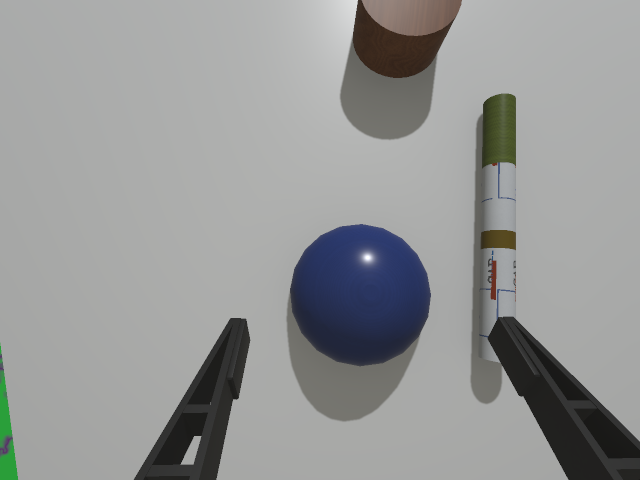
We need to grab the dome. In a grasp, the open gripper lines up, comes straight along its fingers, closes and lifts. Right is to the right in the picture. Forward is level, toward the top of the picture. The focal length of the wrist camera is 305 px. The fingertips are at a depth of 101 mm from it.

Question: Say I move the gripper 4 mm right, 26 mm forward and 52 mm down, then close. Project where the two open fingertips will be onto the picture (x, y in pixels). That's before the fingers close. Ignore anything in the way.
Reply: (280, 264) and (438, 264)

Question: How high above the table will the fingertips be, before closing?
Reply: 8 mm

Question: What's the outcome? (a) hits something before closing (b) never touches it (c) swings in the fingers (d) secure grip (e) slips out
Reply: d

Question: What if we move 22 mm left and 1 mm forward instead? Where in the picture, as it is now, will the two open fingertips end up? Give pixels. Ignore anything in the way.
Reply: (182, 327) and (427, 325)

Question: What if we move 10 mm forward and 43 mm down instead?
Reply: (268, 296) and (438, 295)
